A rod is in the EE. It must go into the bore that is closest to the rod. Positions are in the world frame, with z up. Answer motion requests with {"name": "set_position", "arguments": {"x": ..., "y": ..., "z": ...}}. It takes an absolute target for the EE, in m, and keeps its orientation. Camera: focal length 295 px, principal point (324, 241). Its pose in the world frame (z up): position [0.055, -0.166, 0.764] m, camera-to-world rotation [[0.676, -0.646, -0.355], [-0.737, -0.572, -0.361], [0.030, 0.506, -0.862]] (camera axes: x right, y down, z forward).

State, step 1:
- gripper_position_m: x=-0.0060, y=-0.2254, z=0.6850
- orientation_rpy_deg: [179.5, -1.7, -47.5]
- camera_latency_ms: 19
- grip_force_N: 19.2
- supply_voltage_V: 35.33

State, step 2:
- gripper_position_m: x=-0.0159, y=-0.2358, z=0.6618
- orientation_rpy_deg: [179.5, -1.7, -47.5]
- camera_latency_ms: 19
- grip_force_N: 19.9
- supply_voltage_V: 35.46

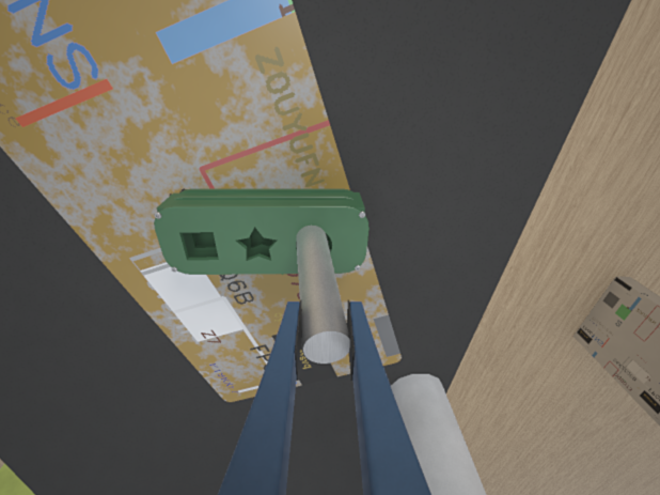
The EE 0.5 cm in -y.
{"name": "set_position", "arguments": {"x": -0.0159, "y": -0.2408, "z": 0.6618}}
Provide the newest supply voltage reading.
35.46 V
